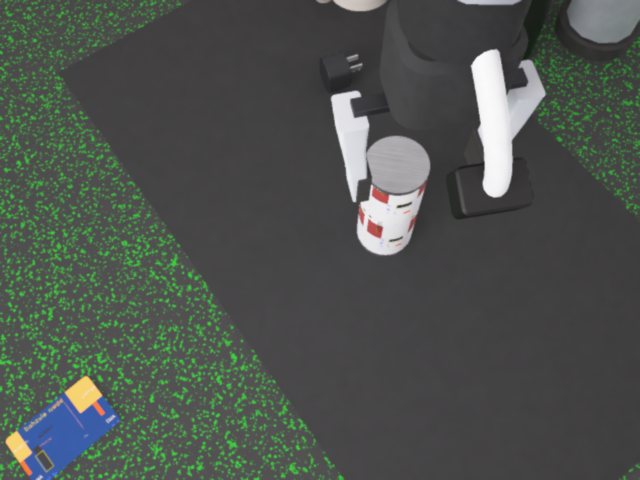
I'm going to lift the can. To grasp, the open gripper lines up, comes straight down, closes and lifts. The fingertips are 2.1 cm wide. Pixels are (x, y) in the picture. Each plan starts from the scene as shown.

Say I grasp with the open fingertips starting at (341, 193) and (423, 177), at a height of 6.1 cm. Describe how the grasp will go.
It's held firmly, and lifts cleanly.

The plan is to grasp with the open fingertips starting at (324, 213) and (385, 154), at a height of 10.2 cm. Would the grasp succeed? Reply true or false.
false

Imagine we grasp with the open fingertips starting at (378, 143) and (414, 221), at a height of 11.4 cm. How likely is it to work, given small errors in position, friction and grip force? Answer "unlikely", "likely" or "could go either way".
likely

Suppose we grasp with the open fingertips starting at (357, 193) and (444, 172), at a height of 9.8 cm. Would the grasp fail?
No.

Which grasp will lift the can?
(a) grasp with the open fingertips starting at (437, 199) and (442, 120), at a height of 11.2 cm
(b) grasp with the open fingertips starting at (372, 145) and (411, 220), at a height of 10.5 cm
(b)

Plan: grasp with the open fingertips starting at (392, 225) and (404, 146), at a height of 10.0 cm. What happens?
It's held firmly, and lifts cleanly.

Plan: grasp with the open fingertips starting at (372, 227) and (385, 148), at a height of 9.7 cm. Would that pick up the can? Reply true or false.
true
